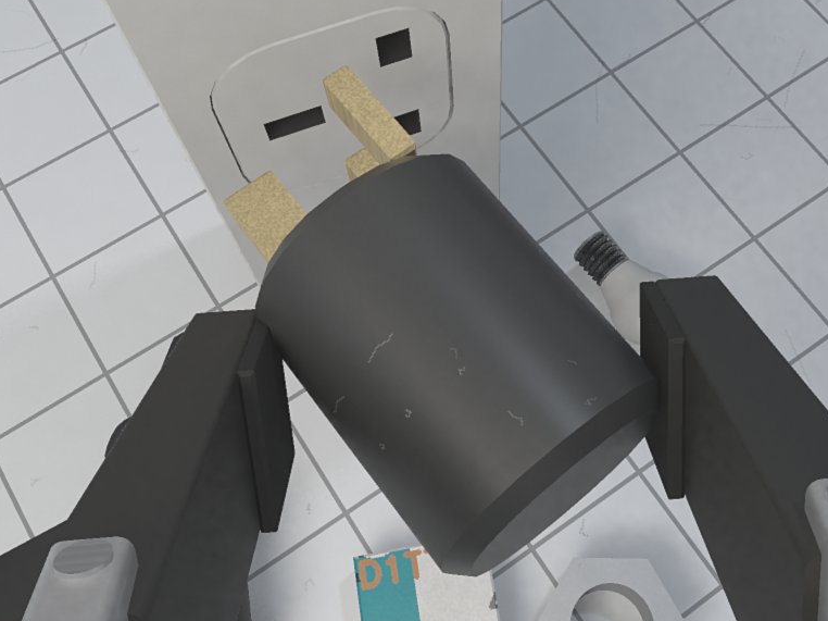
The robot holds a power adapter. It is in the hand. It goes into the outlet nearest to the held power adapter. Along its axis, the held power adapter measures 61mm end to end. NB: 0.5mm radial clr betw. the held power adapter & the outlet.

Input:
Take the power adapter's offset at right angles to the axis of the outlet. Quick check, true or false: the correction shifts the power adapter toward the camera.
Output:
False

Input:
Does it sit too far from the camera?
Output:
No.

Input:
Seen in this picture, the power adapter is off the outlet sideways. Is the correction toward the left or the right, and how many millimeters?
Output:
Toward the right, 10 mm

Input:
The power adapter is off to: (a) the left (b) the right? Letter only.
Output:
a

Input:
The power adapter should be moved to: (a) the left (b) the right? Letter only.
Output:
b

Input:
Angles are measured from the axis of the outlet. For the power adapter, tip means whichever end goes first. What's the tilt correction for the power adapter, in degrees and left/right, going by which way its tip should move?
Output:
17° right

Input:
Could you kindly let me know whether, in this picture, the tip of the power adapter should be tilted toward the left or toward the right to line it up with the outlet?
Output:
The tip should be tilted toward the right.
